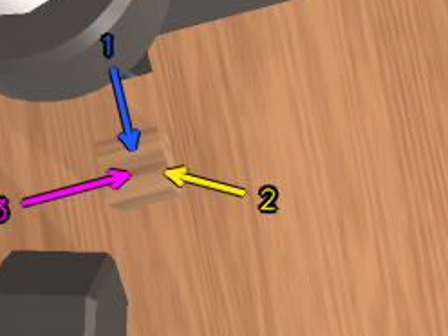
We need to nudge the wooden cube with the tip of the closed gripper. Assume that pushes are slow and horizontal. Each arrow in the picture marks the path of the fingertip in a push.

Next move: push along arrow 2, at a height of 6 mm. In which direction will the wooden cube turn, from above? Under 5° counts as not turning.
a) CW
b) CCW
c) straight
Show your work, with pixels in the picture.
The push goes from [242, 192] to [168, 173].
In the picture, it goes mostly left.
The center of mass is at [139, 170].
The push's line passes through the center of mass.
Pushing left, through the center of mass, slides it with almost no turn.
Answer: c
